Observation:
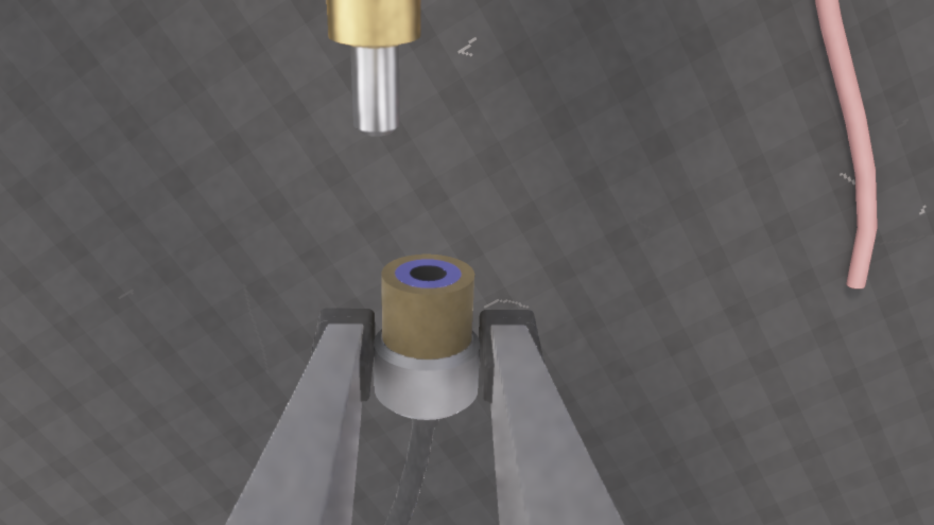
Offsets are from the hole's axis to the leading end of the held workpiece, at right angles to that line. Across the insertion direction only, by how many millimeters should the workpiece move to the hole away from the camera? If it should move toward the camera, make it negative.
+27 mm

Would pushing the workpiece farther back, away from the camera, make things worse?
No

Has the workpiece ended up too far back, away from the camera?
No

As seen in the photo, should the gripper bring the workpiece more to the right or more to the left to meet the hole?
It should bring it more to the right.
